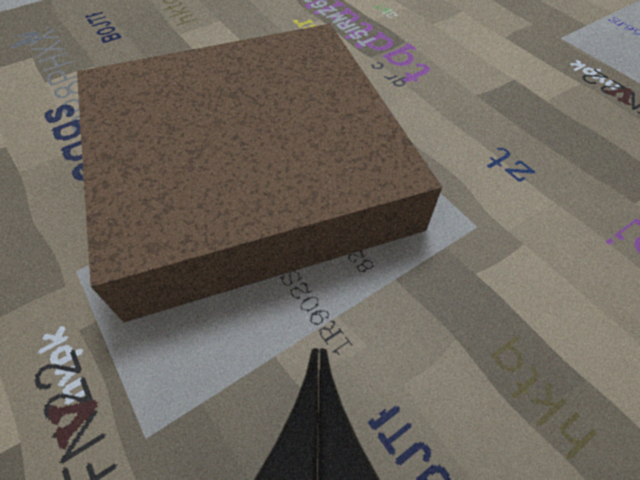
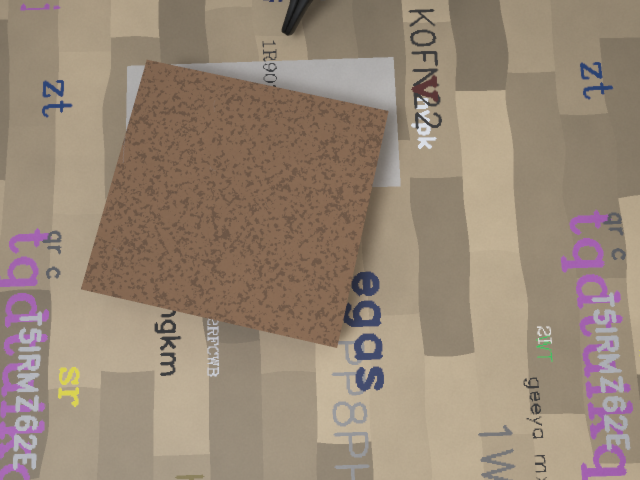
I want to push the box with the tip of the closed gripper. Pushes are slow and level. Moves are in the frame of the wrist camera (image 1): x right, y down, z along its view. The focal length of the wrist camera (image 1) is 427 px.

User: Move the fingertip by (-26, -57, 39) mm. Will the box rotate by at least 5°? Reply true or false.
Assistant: false

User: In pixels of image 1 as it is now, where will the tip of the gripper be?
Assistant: (249, 175)

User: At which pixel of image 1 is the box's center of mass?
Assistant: (244, 147)

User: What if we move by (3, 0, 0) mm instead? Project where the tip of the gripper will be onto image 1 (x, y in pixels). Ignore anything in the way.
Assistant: (329, 355)

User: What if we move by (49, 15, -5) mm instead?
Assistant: (498, 414)
